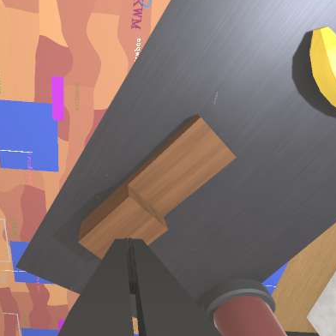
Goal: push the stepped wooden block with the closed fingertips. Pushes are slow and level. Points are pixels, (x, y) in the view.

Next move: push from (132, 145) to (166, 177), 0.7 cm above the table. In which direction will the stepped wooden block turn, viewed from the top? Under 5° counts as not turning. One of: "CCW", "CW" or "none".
CW
